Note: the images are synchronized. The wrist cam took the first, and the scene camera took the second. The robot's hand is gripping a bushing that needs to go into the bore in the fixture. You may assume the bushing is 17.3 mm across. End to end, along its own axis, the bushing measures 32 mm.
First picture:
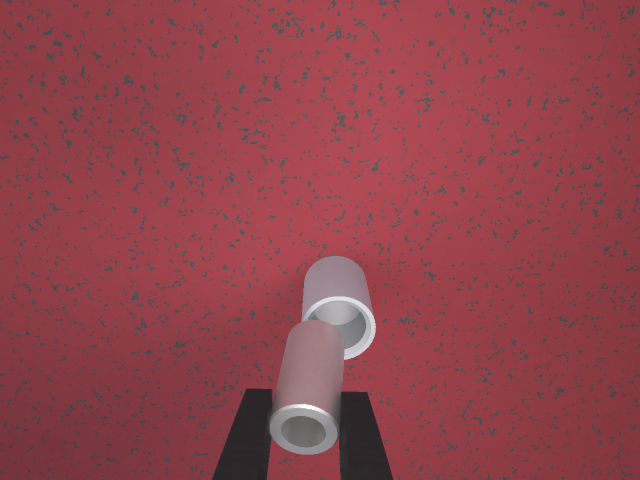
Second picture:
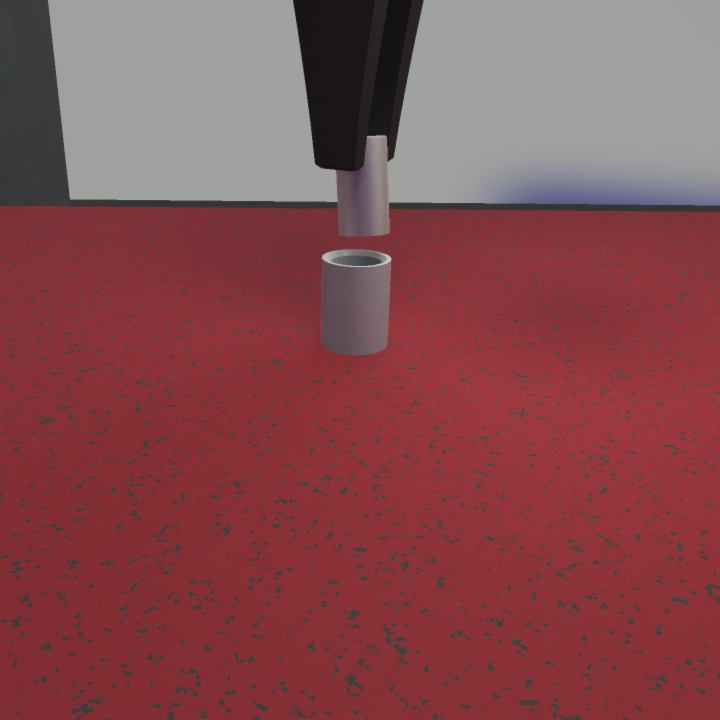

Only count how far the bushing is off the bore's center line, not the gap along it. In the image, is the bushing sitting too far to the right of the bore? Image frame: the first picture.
No

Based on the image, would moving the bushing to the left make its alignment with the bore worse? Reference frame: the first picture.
Yes

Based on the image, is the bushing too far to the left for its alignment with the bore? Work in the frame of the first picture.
Yes

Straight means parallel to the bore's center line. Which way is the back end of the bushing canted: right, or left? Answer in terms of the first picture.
It's canted left.

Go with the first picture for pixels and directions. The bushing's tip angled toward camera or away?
toward
